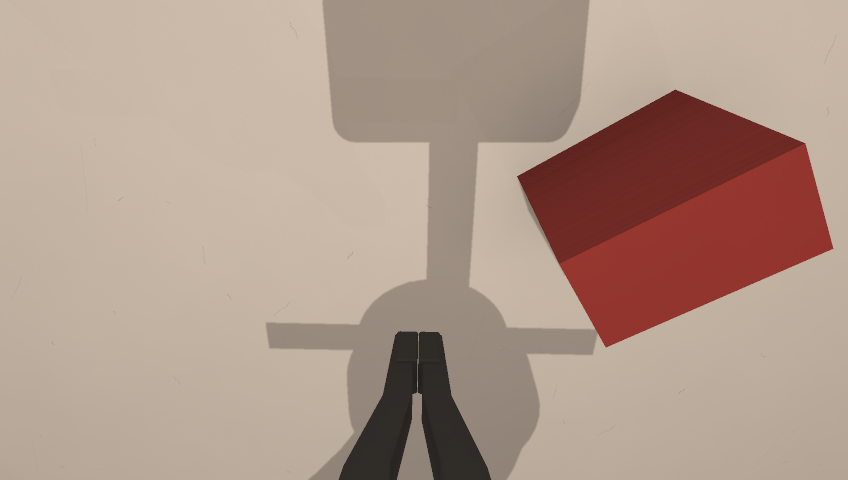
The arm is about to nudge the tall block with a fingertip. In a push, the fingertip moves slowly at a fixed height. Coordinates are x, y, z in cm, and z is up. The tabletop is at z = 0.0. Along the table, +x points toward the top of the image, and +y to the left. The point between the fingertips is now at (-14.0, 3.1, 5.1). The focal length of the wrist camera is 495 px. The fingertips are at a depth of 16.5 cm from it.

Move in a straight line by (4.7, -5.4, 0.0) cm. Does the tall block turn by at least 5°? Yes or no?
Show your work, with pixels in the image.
The push goes from (418, 347) to (602, 219).
In the image, it goes mostly right.
The center of mass is at (644, 205). Projected to the push's height, it's at (667, 228).
The push's line passes above the center of mass.
Pushing right, above the center of mass, turns it clockwise.
Answer: Yes

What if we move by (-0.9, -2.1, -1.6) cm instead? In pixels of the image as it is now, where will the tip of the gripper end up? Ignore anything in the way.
(476, 340)

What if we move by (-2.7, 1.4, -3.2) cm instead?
(387, 349)

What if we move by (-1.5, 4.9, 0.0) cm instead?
(277, 382)

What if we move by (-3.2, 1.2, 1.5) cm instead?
(381, 453)

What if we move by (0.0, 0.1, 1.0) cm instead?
(413, 368)

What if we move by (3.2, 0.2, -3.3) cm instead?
(414, 219)

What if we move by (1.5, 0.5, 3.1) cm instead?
(397, 377)

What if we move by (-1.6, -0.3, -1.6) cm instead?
(426, 352)
